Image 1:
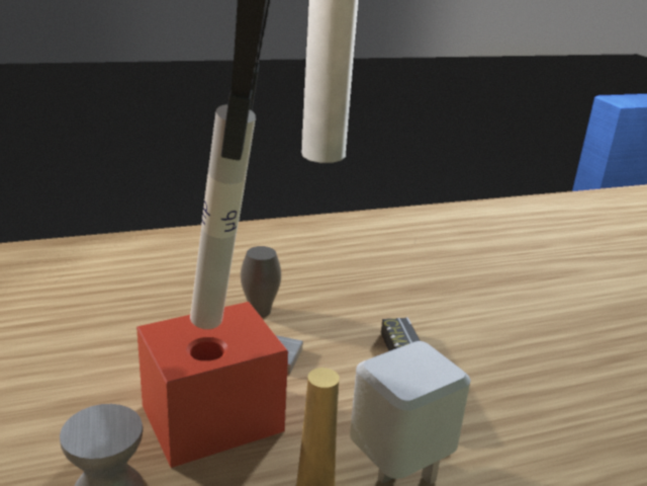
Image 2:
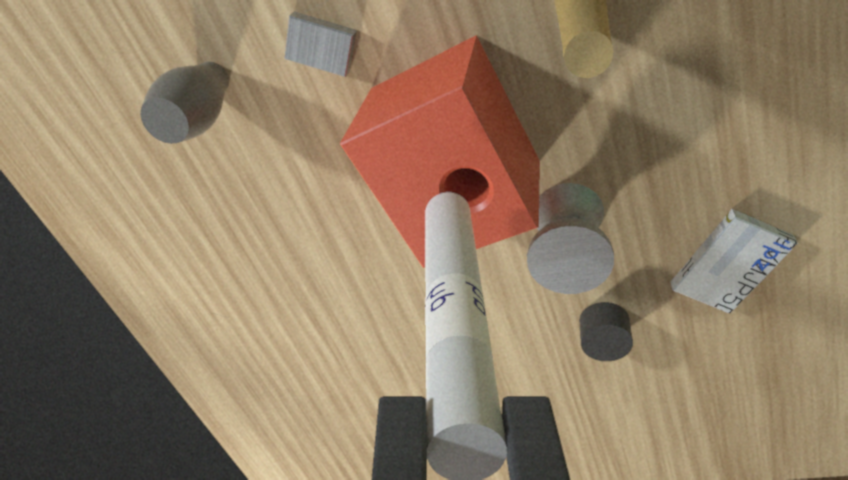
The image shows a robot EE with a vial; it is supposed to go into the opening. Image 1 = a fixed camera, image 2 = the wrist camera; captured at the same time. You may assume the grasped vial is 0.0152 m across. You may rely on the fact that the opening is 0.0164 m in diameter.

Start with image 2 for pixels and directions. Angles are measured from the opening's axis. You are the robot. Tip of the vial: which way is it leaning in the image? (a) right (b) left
b
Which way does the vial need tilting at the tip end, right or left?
Right
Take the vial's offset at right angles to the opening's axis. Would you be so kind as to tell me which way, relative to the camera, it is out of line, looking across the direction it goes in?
Away from the camera
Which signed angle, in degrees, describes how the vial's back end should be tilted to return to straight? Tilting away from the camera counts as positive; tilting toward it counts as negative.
+10°
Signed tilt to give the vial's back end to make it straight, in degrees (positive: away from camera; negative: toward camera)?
+10°
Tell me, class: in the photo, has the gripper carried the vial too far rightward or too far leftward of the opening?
It has carried it too far leftward.
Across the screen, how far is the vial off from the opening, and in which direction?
4.7 mm to the left
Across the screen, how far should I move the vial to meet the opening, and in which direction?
4.7 mm to the right
